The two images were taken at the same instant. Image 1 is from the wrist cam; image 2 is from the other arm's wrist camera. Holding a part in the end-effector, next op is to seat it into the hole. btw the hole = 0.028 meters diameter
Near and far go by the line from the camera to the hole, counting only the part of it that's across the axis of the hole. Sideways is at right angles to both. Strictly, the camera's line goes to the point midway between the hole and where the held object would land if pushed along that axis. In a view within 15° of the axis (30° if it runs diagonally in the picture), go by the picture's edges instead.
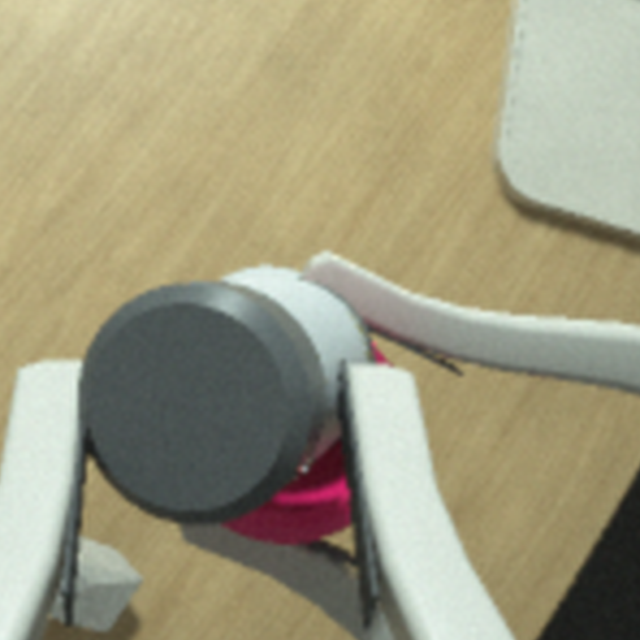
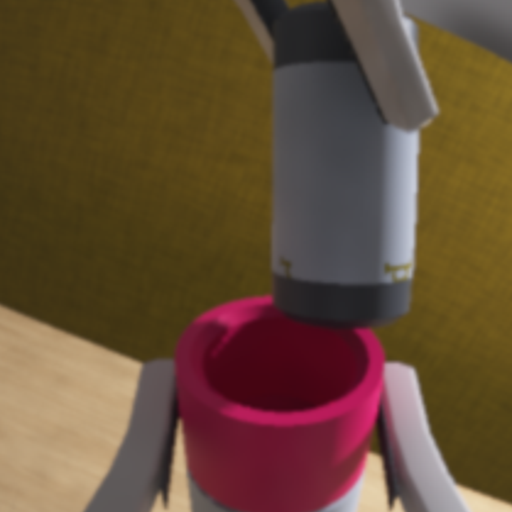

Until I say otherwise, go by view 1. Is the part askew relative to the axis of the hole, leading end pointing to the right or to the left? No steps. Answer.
Right

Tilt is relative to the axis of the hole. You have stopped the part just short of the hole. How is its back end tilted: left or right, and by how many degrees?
Left, 13.4°

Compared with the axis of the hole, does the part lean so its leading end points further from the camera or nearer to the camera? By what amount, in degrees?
13.8 deg further

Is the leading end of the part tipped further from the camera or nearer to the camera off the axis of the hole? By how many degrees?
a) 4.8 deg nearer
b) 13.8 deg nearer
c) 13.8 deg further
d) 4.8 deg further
c

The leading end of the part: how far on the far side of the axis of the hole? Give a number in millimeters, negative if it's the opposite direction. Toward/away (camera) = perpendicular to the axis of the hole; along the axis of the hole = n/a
-12

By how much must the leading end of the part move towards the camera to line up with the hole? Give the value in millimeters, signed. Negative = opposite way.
-12
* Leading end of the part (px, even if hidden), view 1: [294, 362]
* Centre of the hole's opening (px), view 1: [291, 433]
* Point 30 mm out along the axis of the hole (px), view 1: [313, 501]
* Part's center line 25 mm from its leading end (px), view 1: [253, 379]
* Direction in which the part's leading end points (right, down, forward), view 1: [0.31, -0.08, 0.95]
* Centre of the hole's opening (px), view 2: [280, 351]
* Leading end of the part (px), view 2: [340, 313]
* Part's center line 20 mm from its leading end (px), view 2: [344, 203]
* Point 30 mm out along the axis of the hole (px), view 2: [285, 194]
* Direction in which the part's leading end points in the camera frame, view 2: [0.00, 0.94, 0.33]
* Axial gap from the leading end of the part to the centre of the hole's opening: 5 mm
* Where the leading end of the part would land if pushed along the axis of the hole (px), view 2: [338, 334]
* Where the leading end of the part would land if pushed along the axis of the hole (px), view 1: [291, 355]
